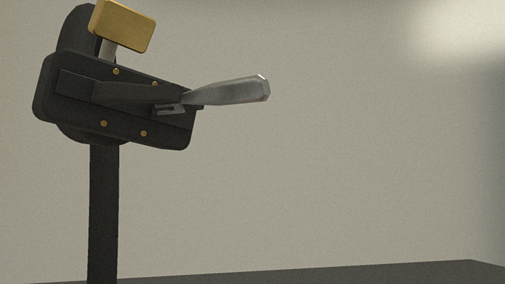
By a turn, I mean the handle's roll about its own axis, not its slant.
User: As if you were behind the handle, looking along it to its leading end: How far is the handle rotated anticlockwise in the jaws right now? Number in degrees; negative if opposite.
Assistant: -32
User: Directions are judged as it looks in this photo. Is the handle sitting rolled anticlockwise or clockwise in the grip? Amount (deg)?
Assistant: Anticlockwise, 32°
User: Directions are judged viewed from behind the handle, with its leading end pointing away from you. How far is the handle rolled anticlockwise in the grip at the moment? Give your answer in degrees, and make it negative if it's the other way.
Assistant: -32
